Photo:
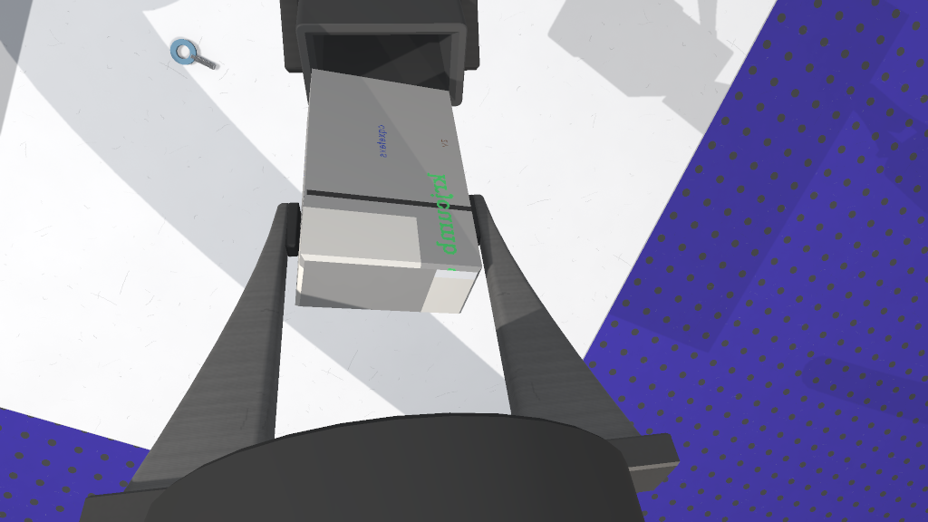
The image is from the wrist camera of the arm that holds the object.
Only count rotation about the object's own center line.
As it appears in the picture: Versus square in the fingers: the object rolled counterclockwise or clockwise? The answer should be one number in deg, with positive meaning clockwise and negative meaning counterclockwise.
12
